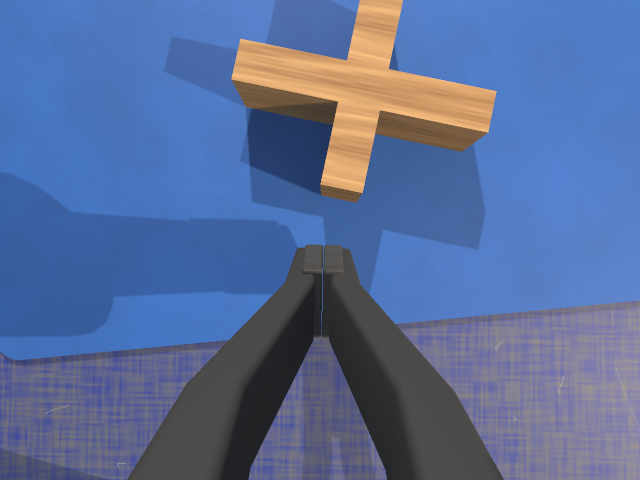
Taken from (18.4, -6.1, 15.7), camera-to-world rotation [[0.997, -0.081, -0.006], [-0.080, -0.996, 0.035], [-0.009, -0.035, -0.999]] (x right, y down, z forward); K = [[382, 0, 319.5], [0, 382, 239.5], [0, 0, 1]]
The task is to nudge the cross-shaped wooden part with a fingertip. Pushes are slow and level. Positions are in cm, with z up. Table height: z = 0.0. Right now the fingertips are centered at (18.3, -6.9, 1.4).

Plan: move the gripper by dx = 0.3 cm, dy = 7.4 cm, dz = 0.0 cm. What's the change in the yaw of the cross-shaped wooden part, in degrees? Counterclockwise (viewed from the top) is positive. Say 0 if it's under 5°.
-31

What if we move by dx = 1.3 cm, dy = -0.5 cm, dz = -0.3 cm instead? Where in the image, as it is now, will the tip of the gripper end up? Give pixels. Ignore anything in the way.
(358, 285)

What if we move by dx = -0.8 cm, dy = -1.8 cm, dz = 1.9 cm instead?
(301, 336)
